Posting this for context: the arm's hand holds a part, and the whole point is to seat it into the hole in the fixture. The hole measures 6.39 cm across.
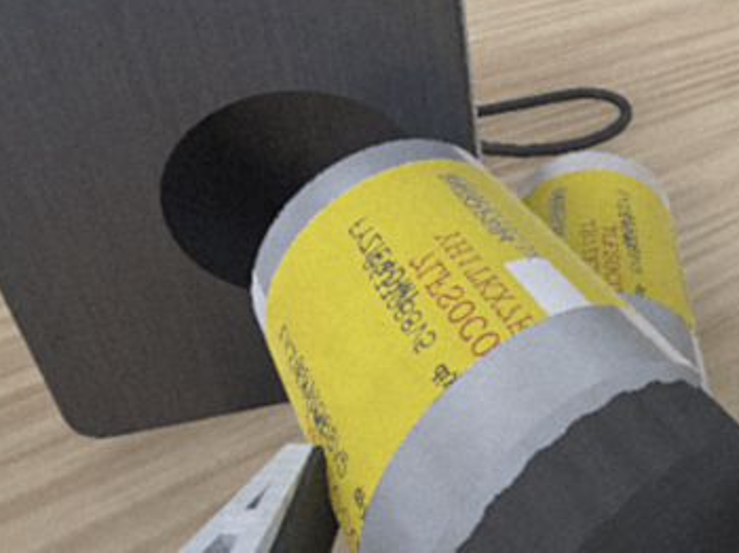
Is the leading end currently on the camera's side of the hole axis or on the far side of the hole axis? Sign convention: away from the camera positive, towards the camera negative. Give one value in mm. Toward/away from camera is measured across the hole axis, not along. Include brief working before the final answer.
Leading end at [385, 247], hole at [303, 200]
Gap along the axis ≈ 26.0 mm
Pushed straight in, it lands at [392, 179]
Its miss has a component of 29.6 px towards the camera
Scale that way ≈ 3.24 px/mm
Offset = 29.6 / 3.24 = 9.1 mm
Answer: -9.1
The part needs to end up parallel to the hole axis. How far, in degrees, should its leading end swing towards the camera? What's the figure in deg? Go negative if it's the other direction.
8
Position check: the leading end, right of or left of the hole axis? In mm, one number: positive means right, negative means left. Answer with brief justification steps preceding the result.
Leading end at [385, 247], hole at [303, 200]
Gap along the axis ≈ 26.0 mm
Pushed straight in, it lands at [392, 179]
Its miss has a component of 83.8 px right
Scale that way ≈ 4.12 px/mm
Offset = 83.8 / 4.12 = 20.3 mm
Answer: 20.3
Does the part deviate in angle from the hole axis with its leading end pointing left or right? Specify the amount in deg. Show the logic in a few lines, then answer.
Leading end at [385, 247]
50 mm back along its center line: [491, 399]
If it were straight, that would be at [364, 452]
The difference has a component of 118.8 px right
At about 5.99 px/mm, that's 118.8 / 5.99 = 19.8 mm
Its rear end leans asin(19.8 / 50) = 23° that way, so its leading end points left
Answer: Left, 23°
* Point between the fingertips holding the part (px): [547, 481]
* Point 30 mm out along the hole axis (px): [279, 285]
